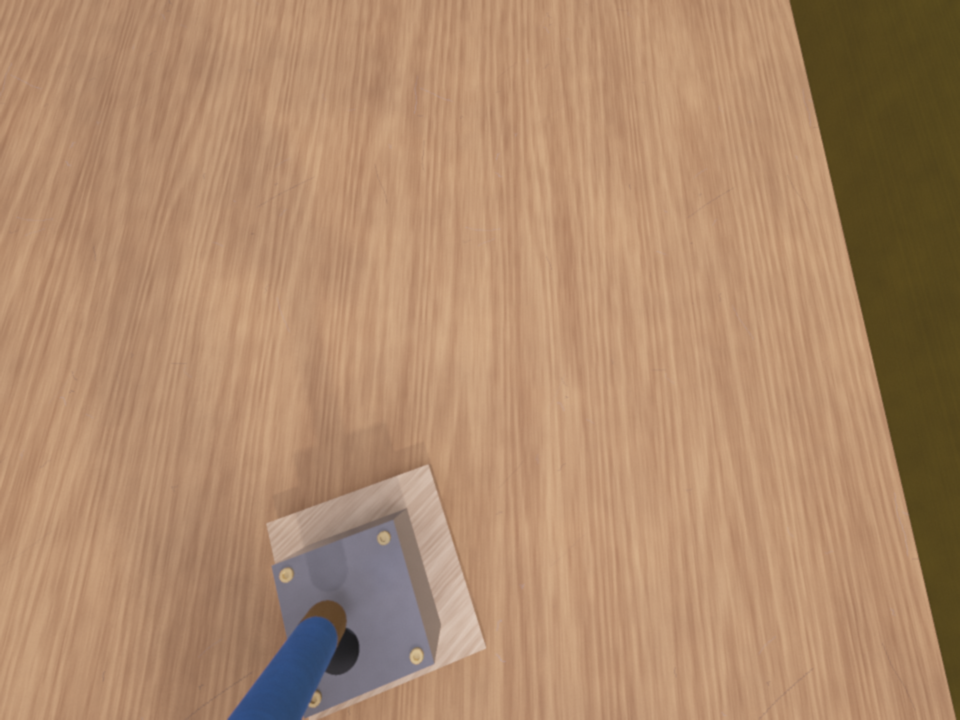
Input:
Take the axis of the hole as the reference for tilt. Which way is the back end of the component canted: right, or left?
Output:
It's canted right.
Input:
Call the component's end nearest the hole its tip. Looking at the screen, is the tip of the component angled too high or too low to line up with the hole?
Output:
Too high
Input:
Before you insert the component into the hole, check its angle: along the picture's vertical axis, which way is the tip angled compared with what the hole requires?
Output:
Up
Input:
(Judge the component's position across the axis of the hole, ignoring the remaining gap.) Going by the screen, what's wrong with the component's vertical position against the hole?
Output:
It's high
